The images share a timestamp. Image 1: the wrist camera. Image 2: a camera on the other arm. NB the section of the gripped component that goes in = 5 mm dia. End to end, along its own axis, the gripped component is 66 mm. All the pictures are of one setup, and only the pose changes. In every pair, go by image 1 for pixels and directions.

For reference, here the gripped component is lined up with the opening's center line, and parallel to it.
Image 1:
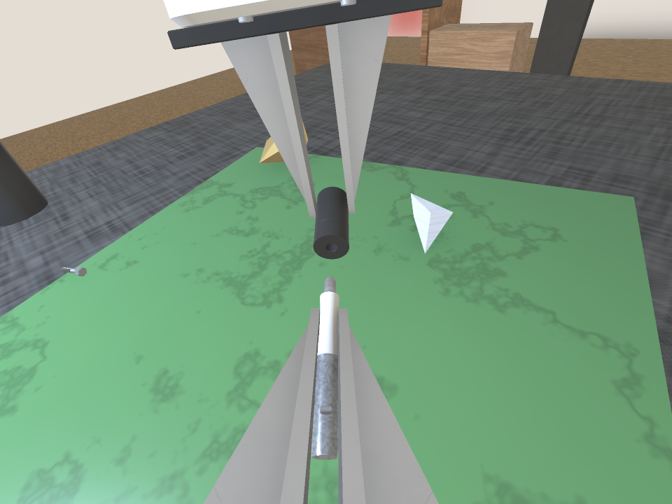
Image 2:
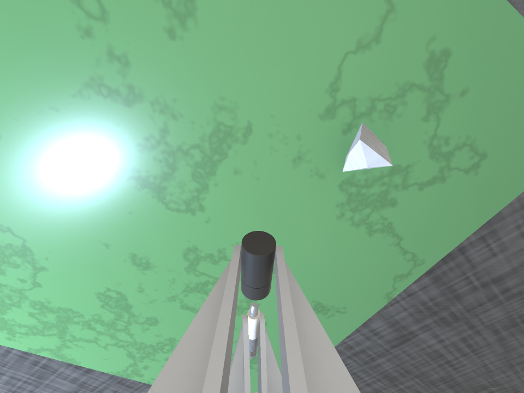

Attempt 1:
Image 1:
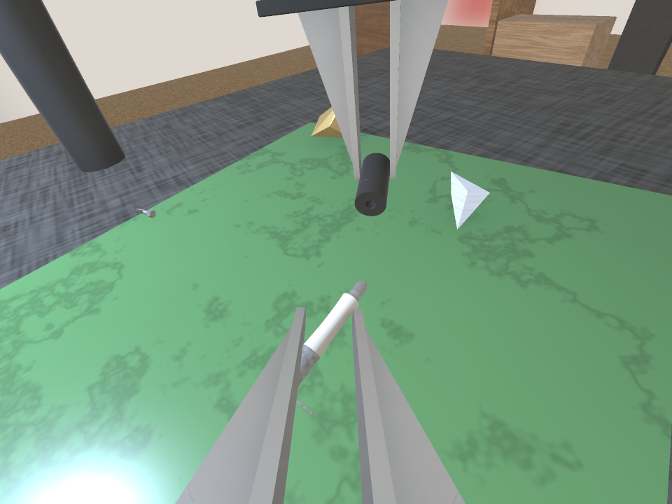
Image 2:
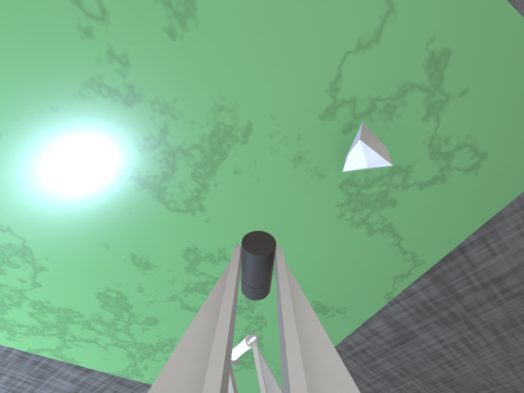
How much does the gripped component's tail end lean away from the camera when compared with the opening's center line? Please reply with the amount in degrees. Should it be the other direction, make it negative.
+6
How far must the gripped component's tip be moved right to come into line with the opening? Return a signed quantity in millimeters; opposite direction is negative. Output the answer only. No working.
-2.7

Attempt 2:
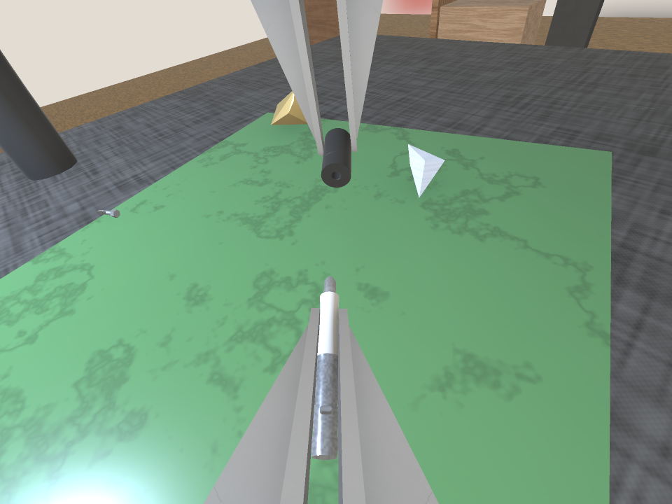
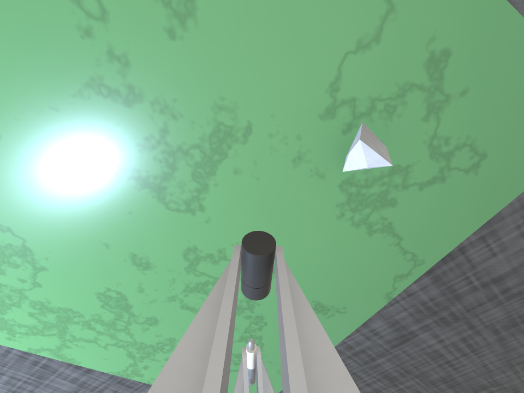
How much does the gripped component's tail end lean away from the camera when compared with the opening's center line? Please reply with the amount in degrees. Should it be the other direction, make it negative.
-3

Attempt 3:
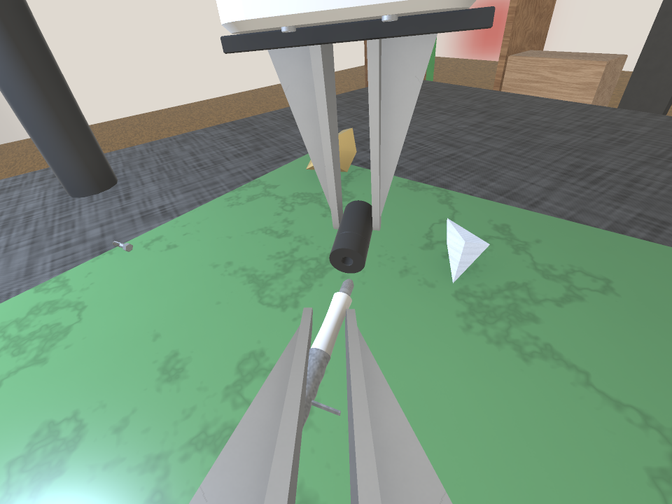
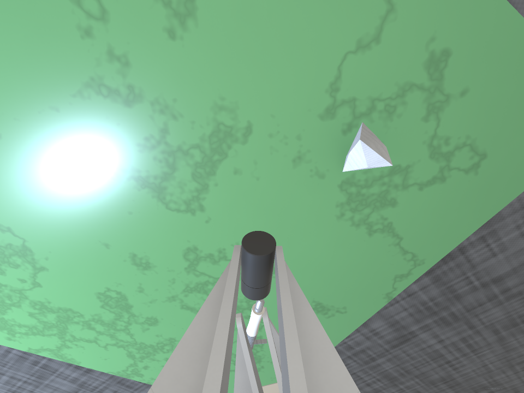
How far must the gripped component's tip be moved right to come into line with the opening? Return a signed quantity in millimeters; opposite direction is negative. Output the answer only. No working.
-3.4
